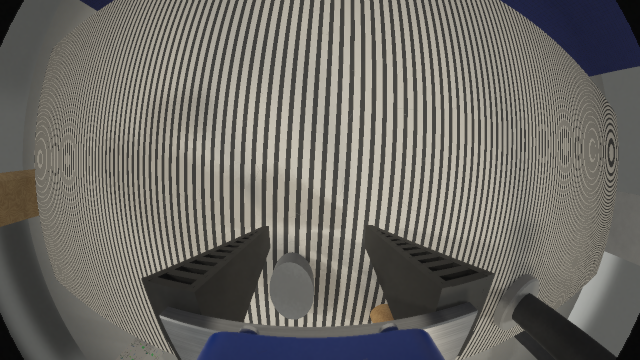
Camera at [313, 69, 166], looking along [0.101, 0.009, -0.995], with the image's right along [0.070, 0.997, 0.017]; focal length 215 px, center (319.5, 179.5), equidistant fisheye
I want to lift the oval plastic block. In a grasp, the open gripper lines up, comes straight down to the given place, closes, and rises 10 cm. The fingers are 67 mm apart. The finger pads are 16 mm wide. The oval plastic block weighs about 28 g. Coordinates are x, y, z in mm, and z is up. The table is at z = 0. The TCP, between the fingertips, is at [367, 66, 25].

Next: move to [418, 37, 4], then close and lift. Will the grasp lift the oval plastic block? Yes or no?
Yes

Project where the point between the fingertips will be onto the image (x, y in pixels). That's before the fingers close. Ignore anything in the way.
[288, 283]

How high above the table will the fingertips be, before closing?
4 mm
